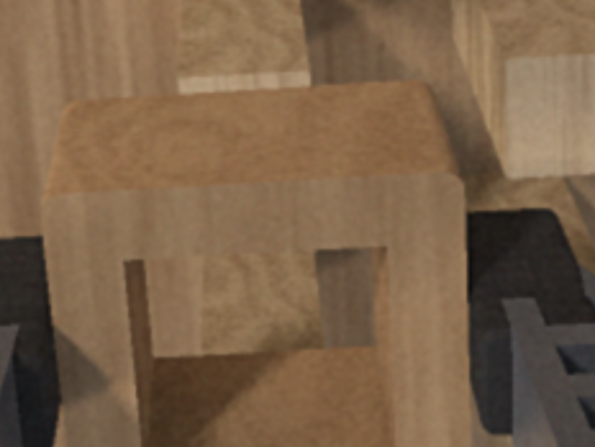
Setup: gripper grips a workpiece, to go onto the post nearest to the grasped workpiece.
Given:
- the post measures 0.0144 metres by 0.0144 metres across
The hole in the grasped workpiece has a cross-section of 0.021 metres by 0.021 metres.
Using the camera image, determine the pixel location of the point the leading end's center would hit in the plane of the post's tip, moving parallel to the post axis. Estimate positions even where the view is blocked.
(251, 122)
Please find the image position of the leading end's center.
(257, 253)
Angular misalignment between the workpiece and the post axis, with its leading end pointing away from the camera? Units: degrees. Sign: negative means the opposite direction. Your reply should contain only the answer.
0
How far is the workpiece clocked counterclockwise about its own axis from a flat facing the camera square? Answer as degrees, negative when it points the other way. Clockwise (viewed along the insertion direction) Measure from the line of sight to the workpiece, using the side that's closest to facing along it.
+1
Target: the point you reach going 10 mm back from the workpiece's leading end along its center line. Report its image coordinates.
(260, 315)
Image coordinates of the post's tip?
(247, 134)
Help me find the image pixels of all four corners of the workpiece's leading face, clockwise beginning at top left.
(60, 99), (433, 77), (443, 399), (94, 416)
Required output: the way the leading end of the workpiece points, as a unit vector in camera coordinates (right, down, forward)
[0.02, -0.28, 0.96]
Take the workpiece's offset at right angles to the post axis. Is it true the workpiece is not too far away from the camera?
Yes
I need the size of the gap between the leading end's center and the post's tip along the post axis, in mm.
26.8
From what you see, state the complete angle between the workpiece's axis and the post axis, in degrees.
0
